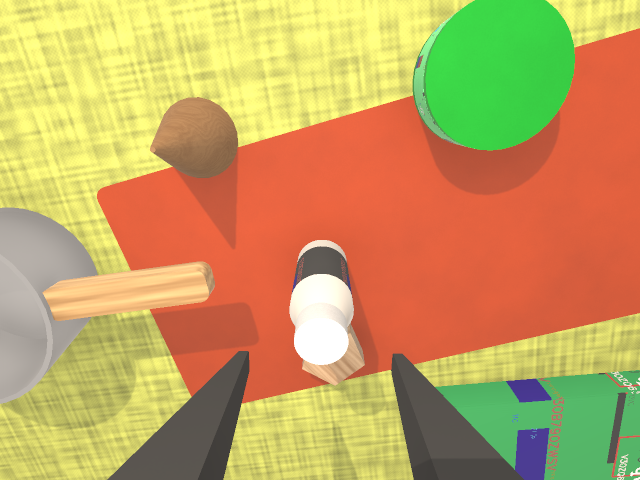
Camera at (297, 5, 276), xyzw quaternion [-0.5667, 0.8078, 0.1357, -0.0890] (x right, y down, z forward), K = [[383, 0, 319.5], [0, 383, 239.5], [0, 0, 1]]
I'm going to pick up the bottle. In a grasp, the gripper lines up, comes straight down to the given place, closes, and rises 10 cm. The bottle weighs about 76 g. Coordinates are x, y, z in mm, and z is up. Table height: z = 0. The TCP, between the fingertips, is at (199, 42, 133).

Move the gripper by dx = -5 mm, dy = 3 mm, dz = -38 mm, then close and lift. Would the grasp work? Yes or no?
Yes

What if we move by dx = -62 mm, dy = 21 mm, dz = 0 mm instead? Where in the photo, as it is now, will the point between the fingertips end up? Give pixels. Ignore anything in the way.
(324, 472)

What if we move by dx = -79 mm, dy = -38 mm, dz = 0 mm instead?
(446, 466)
